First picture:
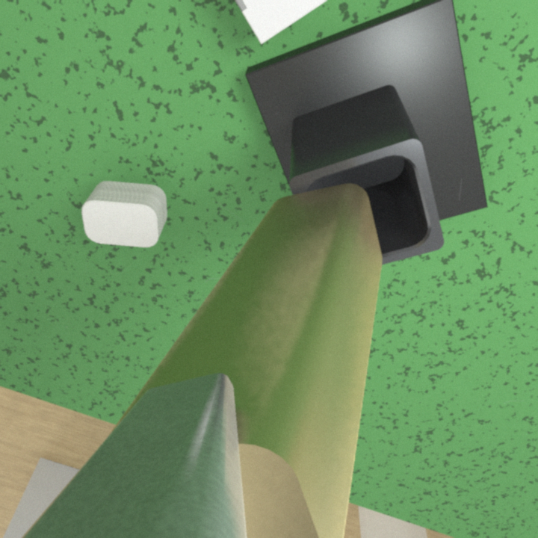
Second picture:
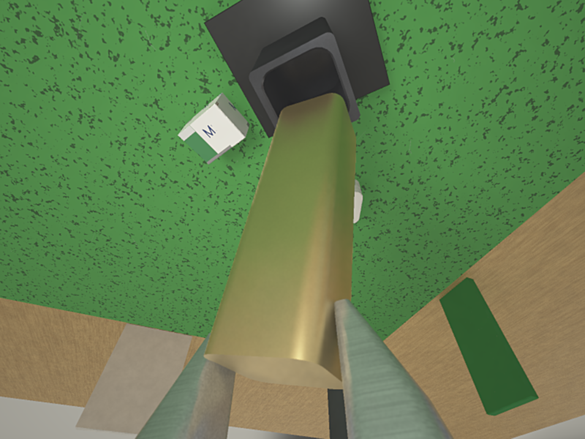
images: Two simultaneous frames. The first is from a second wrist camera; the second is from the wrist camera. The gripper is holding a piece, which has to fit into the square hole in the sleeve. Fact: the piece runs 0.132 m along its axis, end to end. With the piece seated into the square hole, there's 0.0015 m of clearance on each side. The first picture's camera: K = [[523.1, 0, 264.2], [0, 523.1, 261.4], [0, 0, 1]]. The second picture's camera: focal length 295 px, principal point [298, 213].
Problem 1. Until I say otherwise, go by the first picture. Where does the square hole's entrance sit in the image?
[368, 214]
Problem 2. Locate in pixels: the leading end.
[326, 236]
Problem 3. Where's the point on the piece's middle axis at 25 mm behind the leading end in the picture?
[315, 264]
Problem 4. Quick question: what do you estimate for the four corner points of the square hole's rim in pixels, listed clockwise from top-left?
[301, 185], [410, 151], [432, 242], [333, 268]
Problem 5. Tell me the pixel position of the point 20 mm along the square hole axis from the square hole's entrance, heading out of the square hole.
[374, 242]
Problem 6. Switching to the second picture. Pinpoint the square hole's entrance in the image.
[306, 97]
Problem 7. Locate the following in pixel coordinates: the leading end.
[318, 128]
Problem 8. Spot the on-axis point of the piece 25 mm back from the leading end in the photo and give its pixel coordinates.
[314, 156]
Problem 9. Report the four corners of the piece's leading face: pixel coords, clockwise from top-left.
[275, 110], [340, 89], [358, 146], [301, 159]
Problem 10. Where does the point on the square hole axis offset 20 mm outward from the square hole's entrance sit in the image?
[307, 109]
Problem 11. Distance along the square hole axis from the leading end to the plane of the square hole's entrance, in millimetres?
7.0 mm
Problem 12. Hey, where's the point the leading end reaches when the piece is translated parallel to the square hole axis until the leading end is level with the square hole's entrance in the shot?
[318, 124]
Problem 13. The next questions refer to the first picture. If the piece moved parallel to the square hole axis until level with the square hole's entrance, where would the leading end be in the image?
[325, 227]
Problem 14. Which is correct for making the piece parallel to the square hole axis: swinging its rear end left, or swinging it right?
Right
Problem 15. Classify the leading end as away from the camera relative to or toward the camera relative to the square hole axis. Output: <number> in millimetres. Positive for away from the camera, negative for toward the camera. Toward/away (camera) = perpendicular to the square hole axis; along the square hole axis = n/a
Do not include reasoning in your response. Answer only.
3.0
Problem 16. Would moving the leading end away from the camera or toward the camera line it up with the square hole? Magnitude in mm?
Toward, 3.0 mm
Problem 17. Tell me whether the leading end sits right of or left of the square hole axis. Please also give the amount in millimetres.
Left, 17.5 mm
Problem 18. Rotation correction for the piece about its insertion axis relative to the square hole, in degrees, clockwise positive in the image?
-3
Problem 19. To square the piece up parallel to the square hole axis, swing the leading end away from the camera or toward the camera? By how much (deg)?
Toward, 11 degrees
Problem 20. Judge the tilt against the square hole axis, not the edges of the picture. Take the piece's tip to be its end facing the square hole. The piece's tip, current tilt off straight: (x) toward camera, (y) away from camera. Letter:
y
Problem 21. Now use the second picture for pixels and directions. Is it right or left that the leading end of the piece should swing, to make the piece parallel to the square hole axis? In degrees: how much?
Left, 9 degrees
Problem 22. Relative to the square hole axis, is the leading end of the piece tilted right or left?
Right
